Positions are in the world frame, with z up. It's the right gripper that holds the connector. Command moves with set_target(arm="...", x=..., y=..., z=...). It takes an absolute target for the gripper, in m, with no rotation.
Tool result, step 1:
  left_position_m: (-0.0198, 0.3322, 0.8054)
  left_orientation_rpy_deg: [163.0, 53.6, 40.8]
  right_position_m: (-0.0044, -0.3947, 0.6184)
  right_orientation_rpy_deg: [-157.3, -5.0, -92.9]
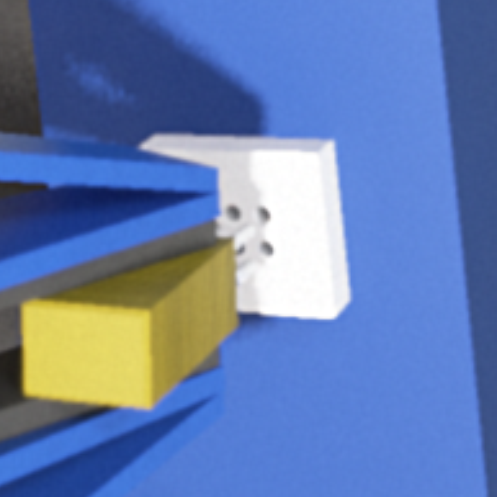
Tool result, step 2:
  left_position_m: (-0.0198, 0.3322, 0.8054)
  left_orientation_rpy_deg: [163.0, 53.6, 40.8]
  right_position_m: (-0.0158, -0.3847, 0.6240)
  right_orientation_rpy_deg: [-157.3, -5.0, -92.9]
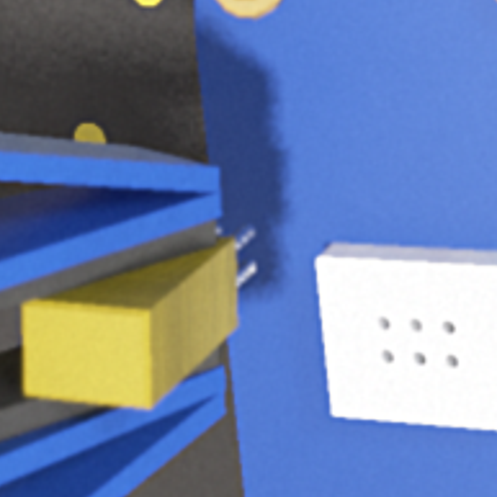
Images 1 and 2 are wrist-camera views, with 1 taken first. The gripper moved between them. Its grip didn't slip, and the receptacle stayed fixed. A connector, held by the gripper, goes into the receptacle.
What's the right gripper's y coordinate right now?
-0.3847
